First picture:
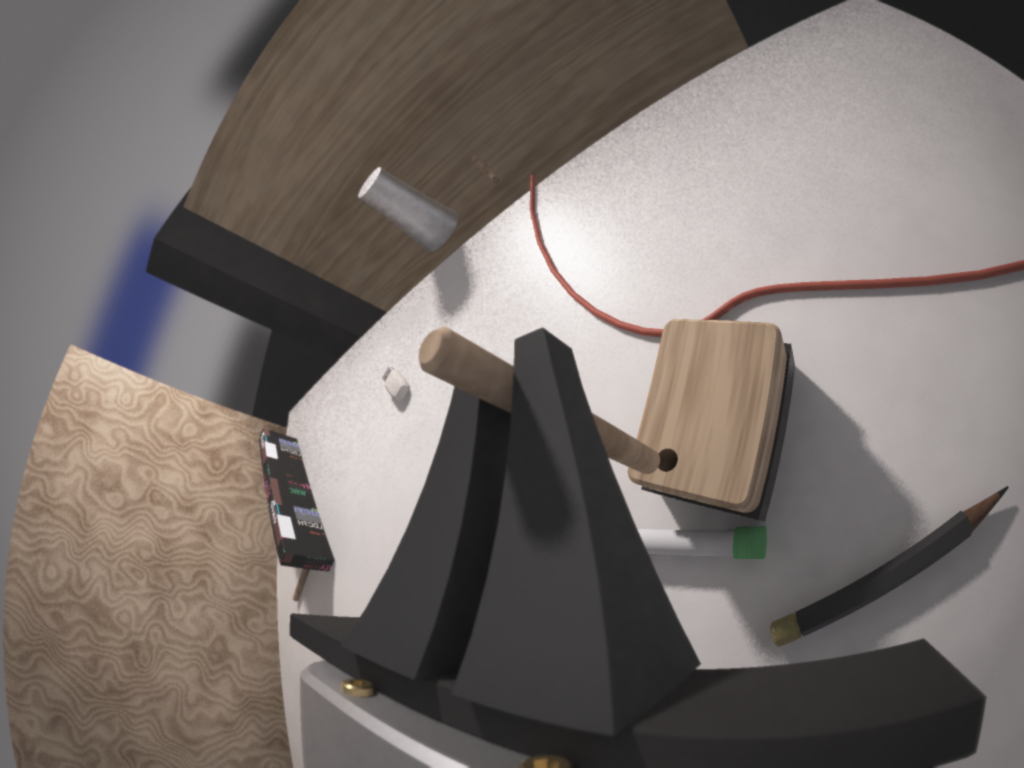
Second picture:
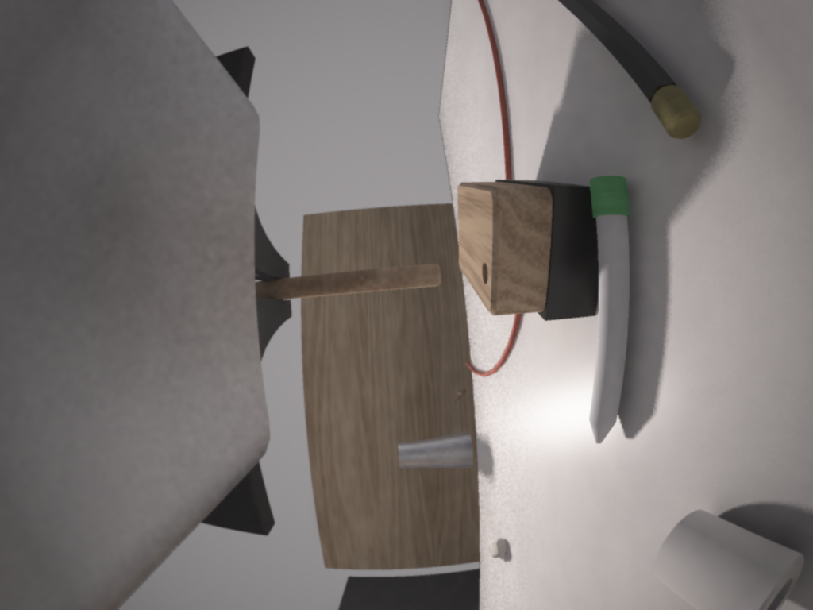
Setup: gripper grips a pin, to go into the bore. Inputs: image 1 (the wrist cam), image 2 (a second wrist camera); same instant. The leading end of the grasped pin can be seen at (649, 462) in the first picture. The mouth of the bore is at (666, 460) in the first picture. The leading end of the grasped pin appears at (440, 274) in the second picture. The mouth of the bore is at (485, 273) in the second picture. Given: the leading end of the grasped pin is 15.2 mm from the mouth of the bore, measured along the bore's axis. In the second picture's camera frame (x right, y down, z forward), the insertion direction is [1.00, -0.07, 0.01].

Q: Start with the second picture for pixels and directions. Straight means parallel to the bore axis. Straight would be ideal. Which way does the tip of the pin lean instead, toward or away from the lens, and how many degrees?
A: Toward the lens, 2.0°

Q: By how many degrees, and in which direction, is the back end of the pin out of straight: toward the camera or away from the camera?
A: 2.0°, away from the camera

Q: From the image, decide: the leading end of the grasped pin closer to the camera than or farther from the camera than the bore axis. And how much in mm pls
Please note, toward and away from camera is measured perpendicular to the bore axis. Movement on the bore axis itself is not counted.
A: 3.3 mm closer

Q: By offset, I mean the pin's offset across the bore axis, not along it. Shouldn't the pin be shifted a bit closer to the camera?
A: No

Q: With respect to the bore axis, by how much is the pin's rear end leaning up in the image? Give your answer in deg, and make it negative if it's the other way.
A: -1.0

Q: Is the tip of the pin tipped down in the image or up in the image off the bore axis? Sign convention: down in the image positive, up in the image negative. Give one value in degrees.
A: -1.0

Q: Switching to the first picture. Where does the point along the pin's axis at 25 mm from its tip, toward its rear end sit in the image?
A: (604, 438)

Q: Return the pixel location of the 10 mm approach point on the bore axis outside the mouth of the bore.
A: (654, 453)

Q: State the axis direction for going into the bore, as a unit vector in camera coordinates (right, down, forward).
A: [0.65, 0.33, 0.69]

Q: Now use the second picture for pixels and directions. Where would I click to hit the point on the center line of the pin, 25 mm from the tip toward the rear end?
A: (360, 281)

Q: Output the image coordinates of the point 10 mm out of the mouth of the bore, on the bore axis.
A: (455, 274)

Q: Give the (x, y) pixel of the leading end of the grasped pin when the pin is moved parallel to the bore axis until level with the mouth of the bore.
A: (487, 271)

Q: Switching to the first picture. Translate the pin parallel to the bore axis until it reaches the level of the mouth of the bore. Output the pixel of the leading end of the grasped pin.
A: (668, 470)
